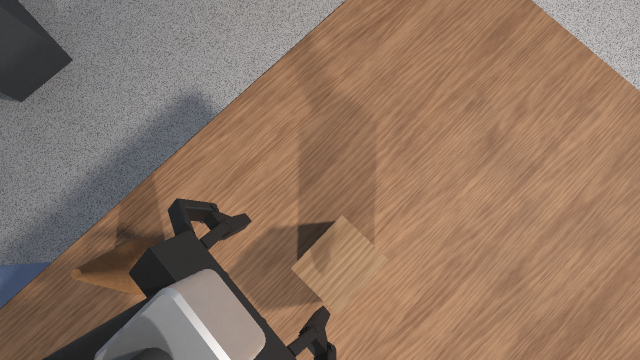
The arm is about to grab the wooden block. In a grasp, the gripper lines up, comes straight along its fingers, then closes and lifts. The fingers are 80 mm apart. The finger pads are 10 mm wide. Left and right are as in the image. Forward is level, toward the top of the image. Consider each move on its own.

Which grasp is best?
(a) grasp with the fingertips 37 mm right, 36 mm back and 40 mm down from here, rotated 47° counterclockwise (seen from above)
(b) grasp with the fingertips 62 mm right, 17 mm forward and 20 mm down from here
(b)
